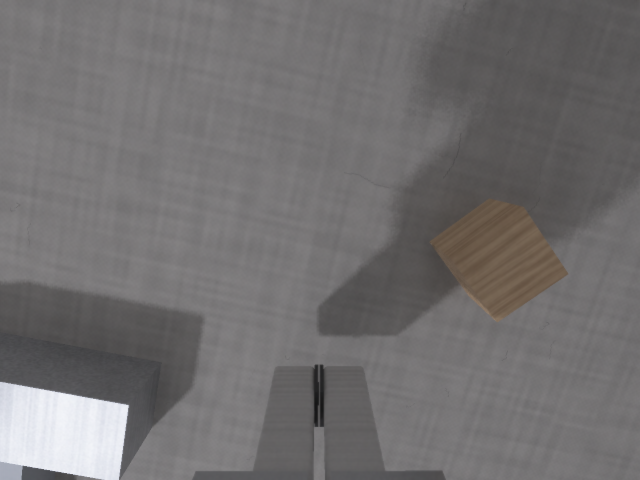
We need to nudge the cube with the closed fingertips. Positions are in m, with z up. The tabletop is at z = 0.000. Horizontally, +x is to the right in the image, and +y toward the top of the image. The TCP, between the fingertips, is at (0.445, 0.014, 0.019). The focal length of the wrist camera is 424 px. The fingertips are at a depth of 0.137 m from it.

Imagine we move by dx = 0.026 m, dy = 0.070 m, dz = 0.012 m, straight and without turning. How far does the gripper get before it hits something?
All the way

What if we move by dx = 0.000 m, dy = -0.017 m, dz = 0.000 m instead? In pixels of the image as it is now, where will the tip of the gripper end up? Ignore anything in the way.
(319, 426)

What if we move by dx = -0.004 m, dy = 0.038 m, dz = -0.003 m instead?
(305, 263)

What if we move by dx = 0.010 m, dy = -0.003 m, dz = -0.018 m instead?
(346, 364)
